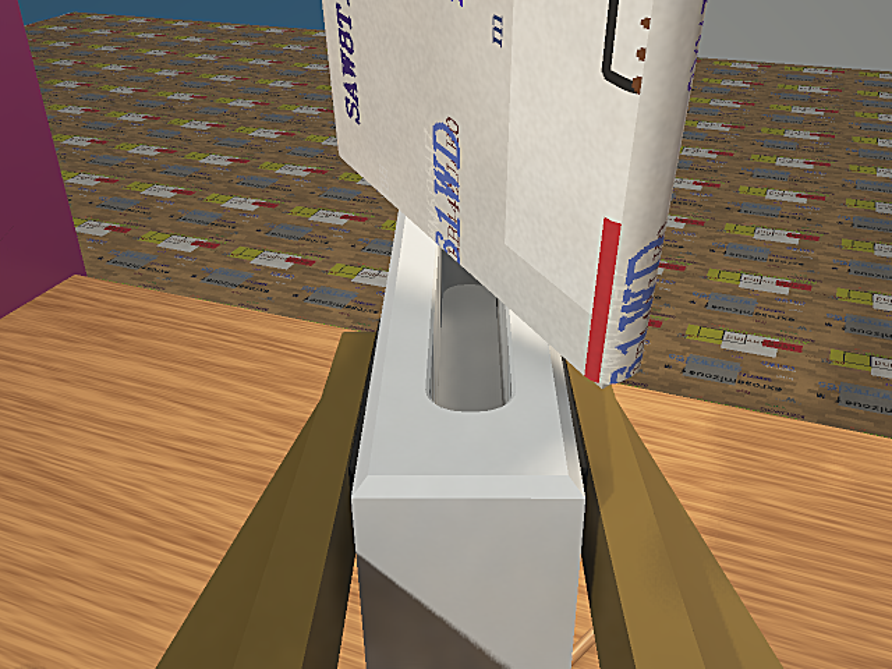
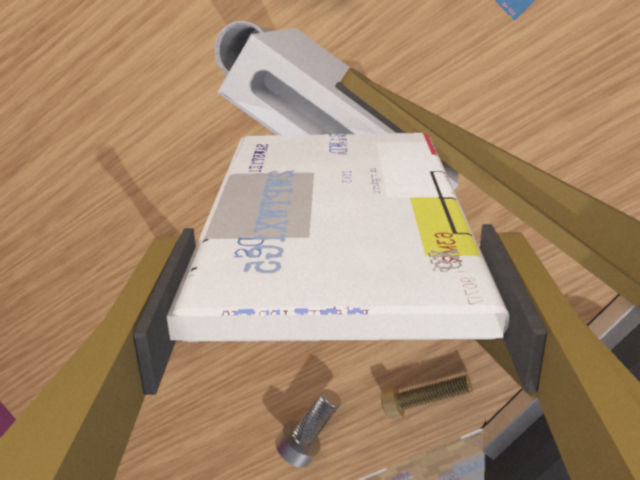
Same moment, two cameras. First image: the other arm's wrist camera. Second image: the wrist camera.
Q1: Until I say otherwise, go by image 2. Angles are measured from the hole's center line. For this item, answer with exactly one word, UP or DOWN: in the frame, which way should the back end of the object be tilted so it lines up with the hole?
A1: UP
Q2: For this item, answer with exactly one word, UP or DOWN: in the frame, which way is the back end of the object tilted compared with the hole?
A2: DOWN
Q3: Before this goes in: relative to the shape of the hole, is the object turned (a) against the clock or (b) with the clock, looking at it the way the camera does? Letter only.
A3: a
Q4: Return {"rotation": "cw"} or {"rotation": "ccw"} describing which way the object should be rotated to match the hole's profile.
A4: {"rotation": "cw"}
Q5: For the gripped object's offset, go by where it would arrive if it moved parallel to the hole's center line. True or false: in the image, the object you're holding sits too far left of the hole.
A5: False
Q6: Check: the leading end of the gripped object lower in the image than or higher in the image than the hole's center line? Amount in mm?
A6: 2 mm lower
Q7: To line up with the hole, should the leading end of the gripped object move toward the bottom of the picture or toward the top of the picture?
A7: Up
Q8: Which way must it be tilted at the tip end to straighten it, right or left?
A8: right
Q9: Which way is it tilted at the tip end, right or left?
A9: left
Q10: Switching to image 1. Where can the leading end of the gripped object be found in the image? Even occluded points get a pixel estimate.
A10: (468, 247)
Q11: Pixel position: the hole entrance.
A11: (469, 276)
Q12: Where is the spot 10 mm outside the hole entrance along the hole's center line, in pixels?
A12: (469, 206)
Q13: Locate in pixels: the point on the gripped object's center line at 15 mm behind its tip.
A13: (468, 144)
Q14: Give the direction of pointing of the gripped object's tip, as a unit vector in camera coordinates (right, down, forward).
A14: [0.01, 0.74, 0.67]
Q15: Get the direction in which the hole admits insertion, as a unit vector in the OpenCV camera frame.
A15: [0.01, 0.86, 0.51]
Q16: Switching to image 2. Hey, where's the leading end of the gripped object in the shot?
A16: (336, 144)
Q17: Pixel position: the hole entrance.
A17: (330, 133)
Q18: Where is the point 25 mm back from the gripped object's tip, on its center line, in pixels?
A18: (336, 172)
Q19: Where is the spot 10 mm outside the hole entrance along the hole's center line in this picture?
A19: (325, 139)
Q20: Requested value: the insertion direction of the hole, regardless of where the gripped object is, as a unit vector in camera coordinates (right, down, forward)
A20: [0.19, -0.34, 0.92]
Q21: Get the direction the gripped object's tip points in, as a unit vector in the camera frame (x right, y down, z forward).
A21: [0.02, -0.45, 0.89]
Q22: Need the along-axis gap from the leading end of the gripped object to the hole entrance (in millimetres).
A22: 6
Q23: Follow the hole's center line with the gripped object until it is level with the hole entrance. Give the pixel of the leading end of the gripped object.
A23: (338, 140)
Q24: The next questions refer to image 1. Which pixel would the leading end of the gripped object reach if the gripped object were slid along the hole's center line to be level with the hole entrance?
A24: (468, 288)
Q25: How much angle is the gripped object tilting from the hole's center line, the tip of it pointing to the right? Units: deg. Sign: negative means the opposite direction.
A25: 0
